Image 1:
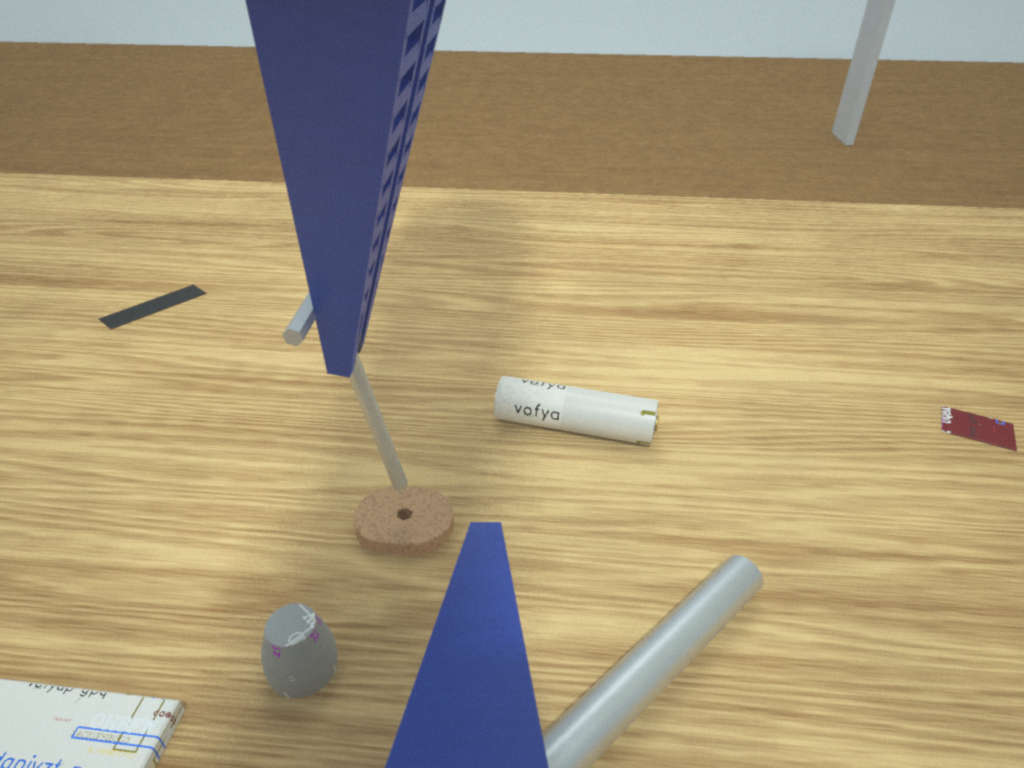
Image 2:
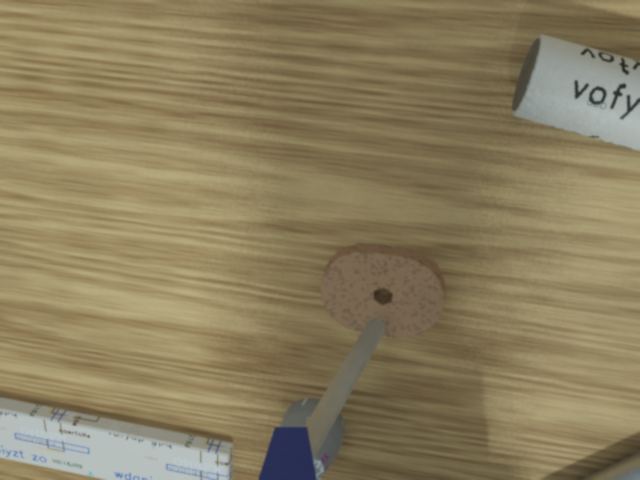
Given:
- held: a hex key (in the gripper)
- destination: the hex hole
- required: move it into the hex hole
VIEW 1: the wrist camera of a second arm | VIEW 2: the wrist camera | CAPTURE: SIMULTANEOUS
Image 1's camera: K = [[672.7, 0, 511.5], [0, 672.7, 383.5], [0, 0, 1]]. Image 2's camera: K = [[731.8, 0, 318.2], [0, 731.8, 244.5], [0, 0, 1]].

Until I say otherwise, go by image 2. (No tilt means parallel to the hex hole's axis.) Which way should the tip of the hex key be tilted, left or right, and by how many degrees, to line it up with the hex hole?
Left, 11 degrees
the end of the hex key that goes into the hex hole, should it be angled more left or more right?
left
